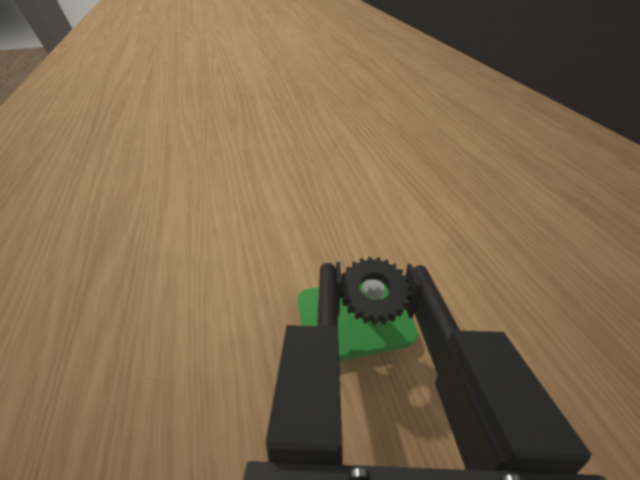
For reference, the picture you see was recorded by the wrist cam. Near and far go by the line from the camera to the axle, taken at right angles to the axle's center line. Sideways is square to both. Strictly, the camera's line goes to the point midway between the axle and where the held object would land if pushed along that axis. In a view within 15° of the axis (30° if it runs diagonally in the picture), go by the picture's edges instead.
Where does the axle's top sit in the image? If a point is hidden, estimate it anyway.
(373, 287)

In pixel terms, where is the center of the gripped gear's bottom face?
(373, 292)

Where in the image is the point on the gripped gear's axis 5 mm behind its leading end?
(374, 288)

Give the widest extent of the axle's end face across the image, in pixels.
22

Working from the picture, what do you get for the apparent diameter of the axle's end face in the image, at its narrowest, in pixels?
18

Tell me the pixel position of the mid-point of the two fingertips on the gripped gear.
(371, 279)

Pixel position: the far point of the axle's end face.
(376, 279)

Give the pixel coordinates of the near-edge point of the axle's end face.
(371, 296)

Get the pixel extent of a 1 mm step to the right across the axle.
1.8

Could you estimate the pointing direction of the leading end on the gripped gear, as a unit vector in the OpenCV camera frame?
[0.05, 0.63, 0.78]

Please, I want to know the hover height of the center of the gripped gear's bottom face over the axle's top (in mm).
11

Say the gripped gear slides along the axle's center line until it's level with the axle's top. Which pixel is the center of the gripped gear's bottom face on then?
(370, 302)

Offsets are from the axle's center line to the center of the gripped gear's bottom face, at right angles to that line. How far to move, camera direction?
10 mm away from the camera.

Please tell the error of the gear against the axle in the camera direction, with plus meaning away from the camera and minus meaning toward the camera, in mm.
-10 mm

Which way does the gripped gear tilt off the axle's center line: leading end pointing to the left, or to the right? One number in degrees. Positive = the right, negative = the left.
+2

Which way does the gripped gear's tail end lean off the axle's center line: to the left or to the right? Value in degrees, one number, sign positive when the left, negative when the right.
+2

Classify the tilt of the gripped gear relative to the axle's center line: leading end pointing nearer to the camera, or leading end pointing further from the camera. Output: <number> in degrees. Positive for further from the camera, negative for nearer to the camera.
+2

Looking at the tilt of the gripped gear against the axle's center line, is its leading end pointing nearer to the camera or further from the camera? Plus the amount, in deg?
2 degrees further

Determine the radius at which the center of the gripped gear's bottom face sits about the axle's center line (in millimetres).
10
